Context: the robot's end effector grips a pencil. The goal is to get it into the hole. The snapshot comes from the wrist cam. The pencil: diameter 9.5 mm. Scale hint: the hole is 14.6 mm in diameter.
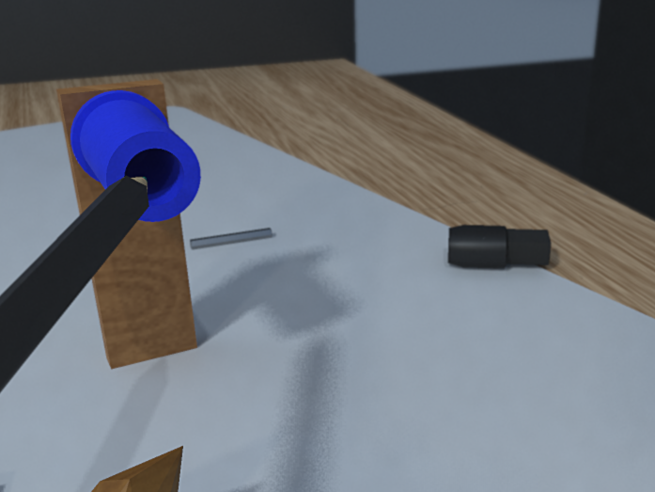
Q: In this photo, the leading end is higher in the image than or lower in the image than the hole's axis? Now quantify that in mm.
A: Higher, 2.7 mm
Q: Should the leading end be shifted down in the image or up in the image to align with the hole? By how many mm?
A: Down, 2.7 mm
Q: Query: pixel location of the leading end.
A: (144, 178)
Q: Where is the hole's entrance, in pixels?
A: (154, 177)
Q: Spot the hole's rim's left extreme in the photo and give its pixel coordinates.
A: (124, 182)
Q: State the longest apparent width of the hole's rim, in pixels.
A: 60 px
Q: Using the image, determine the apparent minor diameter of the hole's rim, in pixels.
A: 57 px
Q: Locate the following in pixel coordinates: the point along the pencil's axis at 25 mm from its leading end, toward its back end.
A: (110, 216)
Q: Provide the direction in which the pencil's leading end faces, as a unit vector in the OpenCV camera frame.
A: [0.00, -0.44, 0.90]
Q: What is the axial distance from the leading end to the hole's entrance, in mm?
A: 8.3 mm
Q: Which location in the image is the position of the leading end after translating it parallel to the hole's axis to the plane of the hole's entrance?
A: (136, 169)
